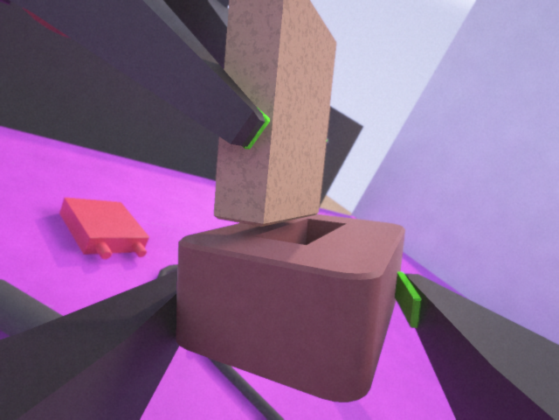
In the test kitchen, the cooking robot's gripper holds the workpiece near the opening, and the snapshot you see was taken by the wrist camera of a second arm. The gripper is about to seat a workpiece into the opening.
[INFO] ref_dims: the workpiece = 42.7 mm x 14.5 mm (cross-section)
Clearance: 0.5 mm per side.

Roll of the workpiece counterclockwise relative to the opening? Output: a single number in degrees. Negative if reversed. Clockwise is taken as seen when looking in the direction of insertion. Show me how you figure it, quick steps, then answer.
Across its leading end, its midline runs from [256, 214] to [293, 219]
Matched to the opening, that would run from [256, 214] to [293, 219]
So it's rolled about 0°
Answer: 0

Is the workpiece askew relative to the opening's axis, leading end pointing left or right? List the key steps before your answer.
Leading end at [274, 216]
50 mm back along its center line: [290, 46]
If it were straight, that would be at [285, 44]
The difference has a component of 5.0 px right
At about 3.45 px/mm, that's 5.0 / 3.45 = 1.4 mm
Its back end leans asin(1.4 / 50) = 2° that way, so its leading end points left
Answer: left

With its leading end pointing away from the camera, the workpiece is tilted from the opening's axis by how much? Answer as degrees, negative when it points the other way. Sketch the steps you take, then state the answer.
If it were straight, the workpiece would be seen about 81° from end-on
It's seen about 83° from end-on
Its back end leans 83 - 81 = 2° away from the camera, so its leading end points towards the camera
Answer: -2

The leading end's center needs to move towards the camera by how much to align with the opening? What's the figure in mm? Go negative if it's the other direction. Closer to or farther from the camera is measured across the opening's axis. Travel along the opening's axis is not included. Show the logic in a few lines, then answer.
Leading end at [274, 216], opening at [307, 228]
Gap along the axis ≈ 3.9 mm
Pushed straight in, it lands at [273, 229]
Its miss has a component of 2.8 px towards the camera
Scale that way ≈ 0.58 px/mm
Offset = 2.8 / 0.58 = 4.8 mm
Answer: -4.8
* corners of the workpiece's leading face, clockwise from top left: [218, 219], [282, 210], [315, 215], [261, 226]
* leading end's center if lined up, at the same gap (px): [308, 217]
